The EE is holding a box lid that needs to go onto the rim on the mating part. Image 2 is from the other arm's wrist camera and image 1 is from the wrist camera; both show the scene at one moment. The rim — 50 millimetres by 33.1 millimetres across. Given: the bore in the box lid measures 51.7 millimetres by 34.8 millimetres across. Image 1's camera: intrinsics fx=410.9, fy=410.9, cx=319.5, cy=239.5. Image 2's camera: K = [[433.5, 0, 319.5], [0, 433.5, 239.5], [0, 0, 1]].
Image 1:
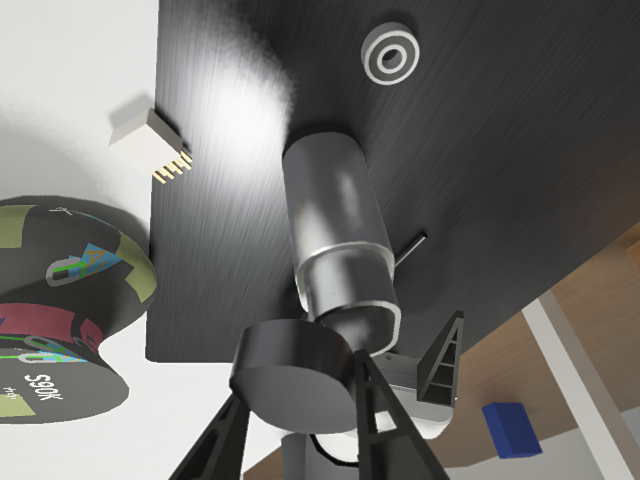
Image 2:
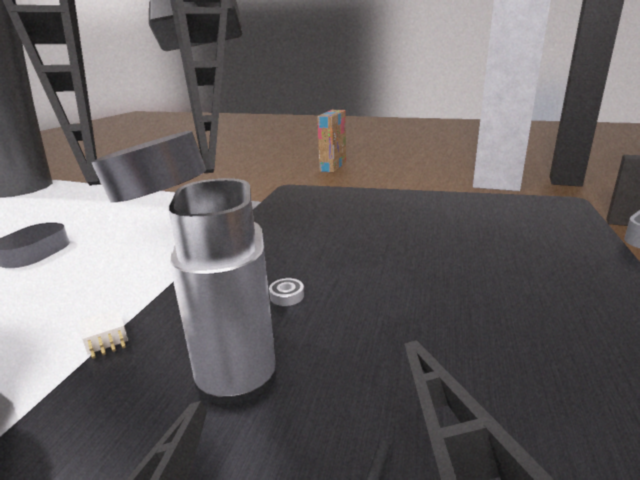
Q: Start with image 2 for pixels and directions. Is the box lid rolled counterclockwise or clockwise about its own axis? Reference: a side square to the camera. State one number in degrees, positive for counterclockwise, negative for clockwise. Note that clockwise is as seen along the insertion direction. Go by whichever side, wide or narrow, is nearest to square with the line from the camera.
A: -2.1
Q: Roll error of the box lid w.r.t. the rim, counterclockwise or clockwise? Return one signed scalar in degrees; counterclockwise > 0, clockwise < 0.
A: 12.8
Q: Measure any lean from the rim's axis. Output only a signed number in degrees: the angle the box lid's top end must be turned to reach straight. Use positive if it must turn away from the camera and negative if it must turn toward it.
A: -8.1
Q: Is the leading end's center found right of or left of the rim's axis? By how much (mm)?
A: left, 20.2 mm
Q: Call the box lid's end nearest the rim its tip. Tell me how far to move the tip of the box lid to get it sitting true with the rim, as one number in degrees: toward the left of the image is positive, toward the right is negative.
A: 11.3°
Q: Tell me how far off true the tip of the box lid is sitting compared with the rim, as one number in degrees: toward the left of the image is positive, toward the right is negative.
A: -11.3°
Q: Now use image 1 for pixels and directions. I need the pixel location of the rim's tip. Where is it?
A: [356, 334]
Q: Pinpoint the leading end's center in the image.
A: [304, 360]
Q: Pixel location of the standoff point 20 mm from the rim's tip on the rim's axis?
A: [367, 387]
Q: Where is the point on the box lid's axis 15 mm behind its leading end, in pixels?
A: [298, 401]
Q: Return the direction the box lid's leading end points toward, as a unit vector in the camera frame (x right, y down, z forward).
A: [0.09, -0.72, 0.68]
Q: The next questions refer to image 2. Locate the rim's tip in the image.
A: [211, 195]
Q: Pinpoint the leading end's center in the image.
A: [159, 182]
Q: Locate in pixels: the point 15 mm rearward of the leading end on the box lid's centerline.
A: [144, 147]
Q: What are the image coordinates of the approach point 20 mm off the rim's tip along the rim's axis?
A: [204, 149]
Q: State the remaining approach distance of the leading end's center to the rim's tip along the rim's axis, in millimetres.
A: 7.3 mm
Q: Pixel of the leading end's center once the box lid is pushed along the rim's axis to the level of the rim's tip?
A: [162, 198]
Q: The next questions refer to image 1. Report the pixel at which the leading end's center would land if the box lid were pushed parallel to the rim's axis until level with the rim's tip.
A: [302, 342]
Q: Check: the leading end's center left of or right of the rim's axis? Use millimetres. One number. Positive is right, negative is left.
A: -20.7
